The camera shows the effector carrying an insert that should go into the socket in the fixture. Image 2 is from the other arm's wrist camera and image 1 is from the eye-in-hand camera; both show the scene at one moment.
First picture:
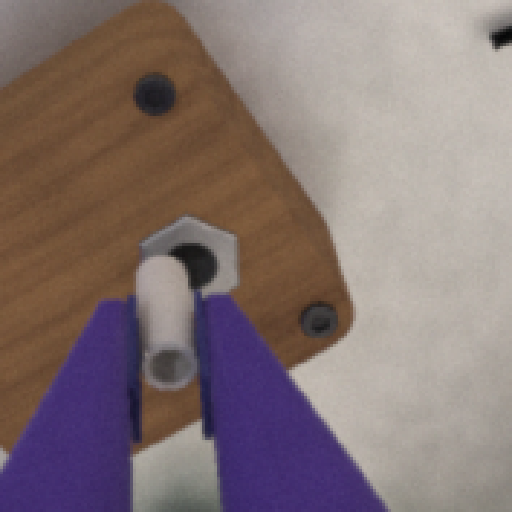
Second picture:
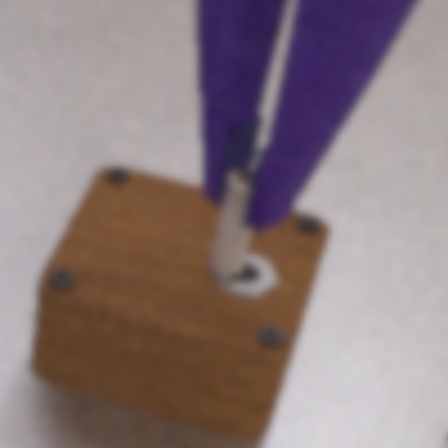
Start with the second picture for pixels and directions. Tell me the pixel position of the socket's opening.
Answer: (243, 272)

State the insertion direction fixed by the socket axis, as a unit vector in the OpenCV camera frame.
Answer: [-0.05, 0.67, 0.74]

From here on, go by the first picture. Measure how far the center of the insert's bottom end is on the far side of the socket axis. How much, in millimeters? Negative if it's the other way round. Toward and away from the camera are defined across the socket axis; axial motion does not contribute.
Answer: 1

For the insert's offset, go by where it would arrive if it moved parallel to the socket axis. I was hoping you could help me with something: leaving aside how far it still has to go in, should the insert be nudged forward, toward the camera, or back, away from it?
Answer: forward

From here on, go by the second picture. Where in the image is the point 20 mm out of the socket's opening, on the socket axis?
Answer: (262, 197)

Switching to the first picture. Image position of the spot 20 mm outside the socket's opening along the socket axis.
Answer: (197, 342)

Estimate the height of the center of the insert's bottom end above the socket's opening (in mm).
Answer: 0 mm

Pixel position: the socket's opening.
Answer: (190, 266)

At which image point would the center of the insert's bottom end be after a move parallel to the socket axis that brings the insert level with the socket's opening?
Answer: (161, 277)

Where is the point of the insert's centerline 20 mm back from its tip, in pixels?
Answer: (168, 354)

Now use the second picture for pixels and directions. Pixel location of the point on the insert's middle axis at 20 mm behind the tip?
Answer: (245, 190)

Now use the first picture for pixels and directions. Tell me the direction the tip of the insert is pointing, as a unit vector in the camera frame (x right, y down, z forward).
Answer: [-0.06, -0.23, 0.97]

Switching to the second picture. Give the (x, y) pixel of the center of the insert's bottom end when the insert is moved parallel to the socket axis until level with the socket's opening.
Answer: (225, 264)

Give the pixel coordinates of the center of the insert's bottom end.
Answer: (226, 264)

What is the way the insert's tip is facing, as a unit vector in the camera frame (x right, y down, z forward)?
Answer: [-0.07, 0.66, 0.75]

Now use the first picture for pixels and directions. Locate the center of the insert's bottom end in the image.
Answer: (161, 278)

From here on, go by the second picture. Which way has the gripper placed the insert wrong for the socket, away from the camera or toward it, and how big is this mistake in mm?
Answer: Away from the camera, 1 mm.

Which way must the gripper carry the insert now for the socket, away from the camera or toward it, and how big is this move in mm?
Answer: Toward the camera, 1 mm.
